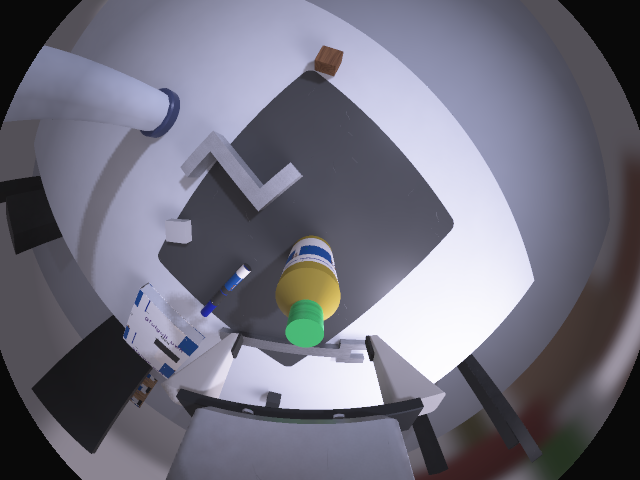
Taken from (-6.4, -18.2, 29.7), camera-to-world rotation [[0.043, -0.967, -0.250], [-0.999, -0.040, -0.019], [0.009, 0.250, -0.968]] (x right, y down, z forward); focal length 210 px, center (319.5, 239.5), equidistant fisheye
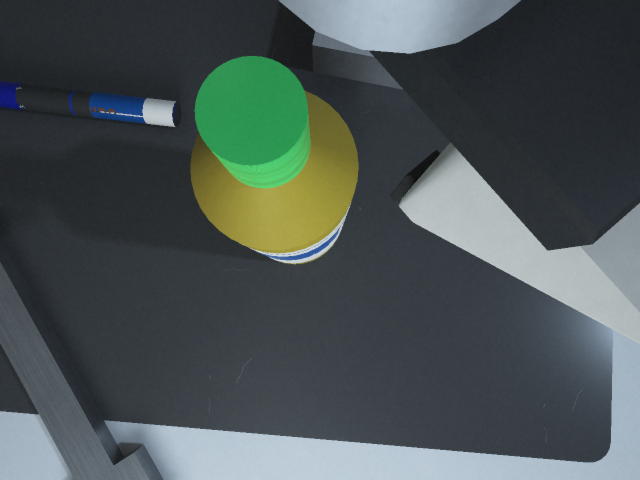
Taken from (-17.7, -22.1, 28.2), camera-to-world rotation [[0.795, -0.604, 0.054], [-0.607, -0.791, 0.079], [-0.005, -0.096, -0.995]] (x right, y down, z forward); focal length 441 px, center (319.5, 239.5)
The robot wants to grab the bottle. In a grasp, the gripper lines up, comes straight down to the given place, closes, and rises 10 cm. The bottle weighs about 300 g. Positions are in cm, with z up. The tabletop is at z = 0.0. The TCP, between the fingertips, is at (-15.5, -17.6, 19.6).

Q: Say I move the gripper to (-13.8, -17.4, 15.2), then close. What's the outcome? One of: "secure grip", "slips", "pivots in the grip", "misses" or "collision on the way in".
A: misses
